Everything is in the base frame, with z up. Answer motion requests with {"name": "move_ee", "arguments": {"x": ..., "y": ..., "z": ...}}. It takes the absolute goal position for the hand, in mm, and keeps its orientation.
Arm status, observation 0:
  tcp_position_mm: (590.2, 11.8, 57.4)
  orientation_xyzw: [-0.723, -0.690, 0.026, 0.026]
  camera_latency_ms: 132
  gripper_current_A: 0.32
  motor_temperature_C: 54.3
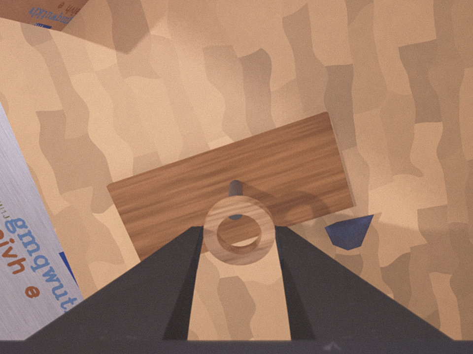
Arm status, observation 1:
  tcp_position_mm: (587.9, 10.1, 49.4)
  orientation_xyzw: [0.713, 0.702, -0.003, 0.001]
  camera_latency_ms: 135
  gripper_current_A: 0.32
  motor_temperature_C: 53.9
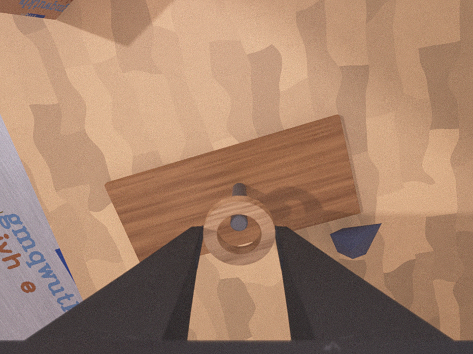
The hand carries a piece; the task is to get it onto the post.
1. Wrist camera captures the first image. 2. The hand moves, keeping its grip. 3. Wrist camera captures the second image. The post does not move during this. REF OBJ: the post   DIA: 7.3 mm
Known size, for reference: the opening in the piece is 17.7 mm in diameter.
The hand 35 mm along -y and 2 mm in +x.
{"name": "move_ee", "arguments": {"x": 589.9, "y": -24.9, "z": 49.4}}
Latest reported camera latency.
135 ms
